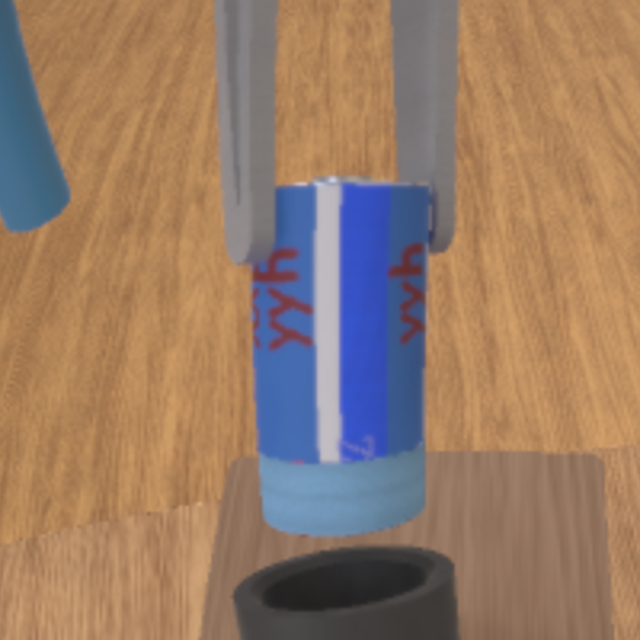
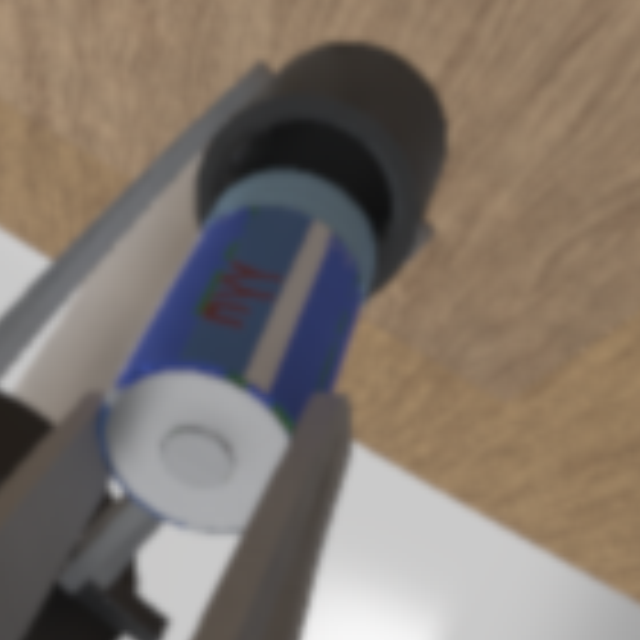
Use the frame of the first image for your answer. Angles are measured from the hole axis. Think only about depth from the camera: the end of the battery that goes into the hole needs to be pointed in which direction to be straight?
Toward the camera
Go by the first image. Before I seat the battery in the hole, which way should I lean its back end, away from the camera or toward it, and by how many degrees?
Away from the camera, by 6 degrees.
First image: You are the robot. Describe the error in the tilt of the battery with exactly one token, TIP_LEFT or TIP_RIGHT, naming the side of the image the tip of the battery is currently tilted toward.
TIP_LEFT
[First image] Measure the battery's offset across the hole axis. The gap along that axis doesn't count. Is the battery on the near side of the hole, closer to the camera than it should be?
Yes
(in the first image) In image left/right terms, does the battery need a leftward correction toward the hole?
Yes
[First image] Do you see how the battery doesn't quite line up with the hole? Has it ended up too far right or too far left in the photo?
It's ended up too far right.
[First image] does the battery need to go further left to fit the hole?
yes
